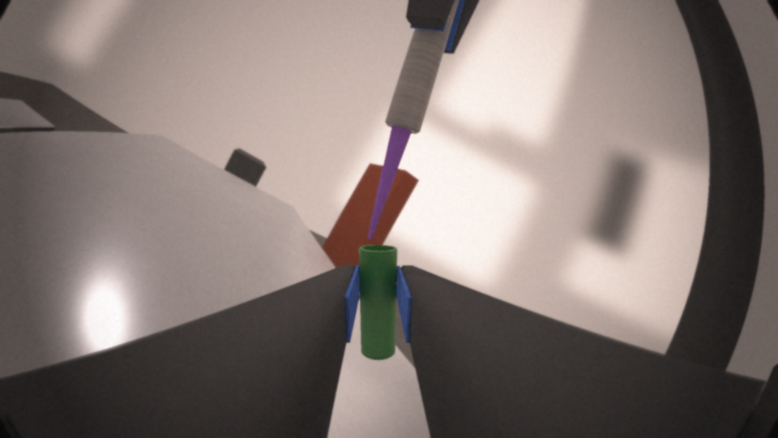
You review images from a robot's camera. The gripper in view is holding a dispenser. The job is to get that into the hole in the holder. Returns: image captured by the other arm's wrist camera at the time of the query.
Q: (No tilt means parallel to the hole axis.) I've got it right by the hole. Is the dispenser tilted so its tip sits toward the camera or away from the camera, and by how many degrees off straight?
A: Tip away from the camera, 8°
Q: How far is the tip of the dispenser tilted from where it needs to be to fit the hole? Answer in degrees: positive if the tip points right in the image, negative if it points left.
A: -15°
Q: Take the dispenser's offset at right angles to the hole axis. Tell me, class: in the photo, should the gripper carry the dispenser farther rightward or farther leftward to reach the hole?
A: It should carry it farther rightward.
